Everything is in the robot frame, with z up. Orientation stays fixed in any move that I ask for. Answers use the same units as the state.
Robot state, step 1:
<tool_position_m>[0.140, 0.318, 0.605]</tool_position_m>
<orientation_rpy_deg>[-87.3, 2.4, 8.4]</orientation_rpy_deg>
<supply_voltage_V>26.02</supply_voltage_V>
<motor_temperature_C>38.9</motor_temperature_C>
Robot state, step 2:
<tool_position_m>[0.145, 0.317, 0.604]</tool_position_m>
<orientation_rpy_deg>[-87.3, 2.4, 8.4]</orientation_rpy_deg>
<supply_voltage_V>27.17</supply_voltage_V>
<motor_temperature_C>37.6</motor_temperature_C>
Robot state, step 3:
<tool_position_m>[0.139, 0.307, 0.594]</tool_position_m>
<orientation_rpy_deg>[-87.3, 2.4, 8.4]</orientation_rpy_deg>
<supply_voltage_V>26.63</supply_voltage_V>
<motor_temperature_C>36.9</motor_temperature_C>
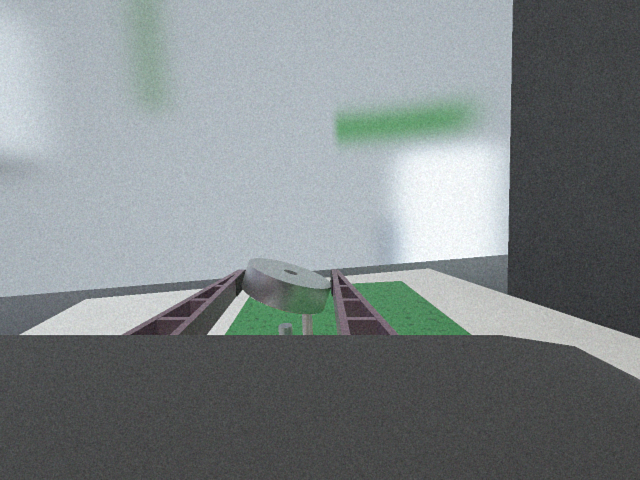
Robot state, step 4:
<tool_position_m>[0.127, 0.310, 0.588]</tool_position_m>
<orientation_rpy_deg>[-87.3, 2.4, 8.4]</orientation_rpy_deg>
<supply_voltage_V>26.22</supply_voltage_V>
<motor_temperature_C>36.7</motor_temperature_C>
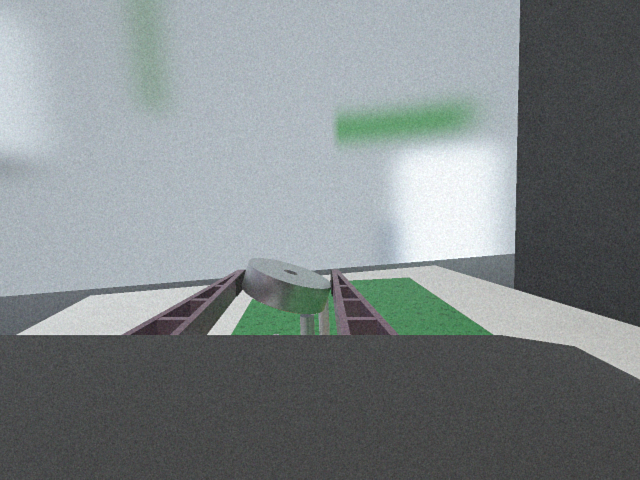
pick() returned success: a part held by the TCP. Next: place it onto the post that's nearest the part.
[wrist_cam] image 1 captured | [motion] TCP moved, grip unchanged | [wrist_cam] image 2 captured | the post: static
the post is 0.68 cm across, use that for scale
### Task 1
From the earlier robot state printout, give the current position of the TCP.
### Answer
[0.127, 0.310, 0.588]
